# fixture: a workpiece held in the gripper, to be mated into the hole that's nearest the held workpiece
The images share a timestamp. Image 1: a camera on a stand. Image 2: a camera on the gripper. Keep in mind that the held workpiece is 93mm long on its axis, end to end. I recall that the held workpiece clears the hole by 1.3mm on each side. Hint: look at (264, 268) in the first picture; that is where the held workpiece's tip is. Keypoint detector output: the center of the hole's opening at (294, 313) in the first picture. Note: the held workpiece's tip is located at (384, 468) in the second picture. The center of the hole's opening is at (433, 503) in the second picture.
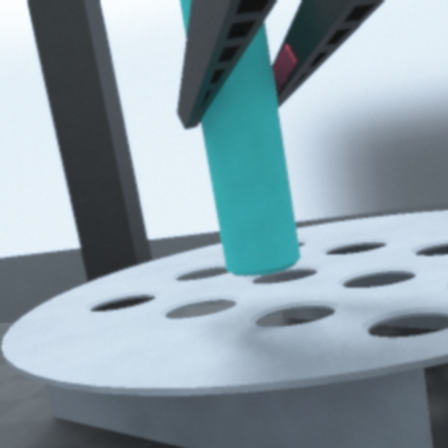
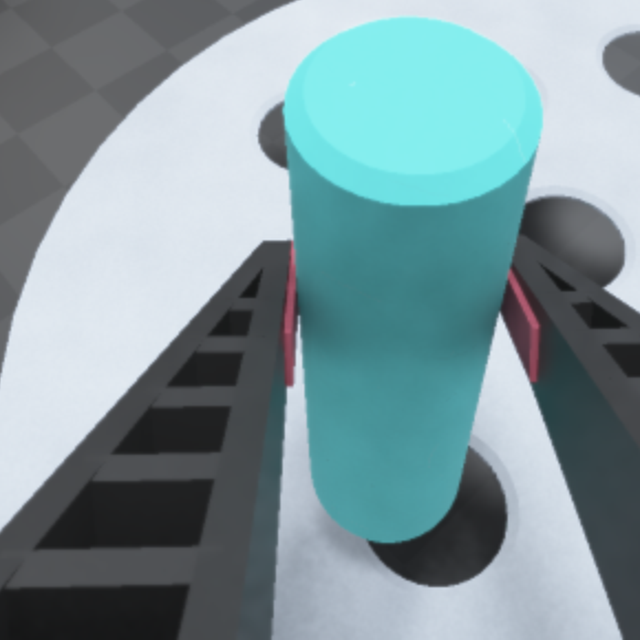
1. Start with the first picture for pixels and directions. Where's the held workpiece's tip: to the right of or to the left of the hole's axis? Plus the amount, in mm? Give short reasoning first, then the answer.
Leading end at (264, 268), hole at (294, 313)
Gap along the axis ≈ 18.7 mm
Pushed straight in, it lands at (272, 321)
Its miss has a component of 22.9 px to the left
Scale that way ≈ 2.88 px/mm
Offset = 22.9 / 2.88 = 8.0 mm
=> 8.0 mm left
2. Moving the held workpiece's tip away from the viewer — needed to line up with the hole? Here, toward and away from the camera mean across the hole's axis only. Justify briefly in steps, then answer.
The first picture: leading end at (264, 268), hole at (294, 313)
The second picture: leading end at (384, 468), hole at (433, 503)
Let g be the gap along the axis, d the offset away from the first picture's camera, and s the offset to the right in the first picture
s ≈ -8.0 mm
In the first picture it looks 16.7 mm out along the axis: 0.97 g + 0.24 d = 16.7
In the second picture it looks 3.5 mm out along the axis: 0.35 g + 0.9 d - 0.26 s = 3.5
Solving: g = 18.6 mm, d = -5.7 mm
=> Yes
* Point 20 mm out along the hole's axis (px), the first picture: (286, 257)
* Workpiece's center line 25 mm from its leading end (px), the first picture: (252, 195)
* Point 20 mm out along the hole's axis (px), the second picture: (441, 460)
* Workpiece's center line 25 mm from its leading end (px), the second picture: (389, 403)
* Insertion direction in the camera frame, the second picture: [0.01, 0.69, 0.73]
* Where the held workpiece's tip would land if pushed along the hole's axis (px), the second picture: (381, 507)
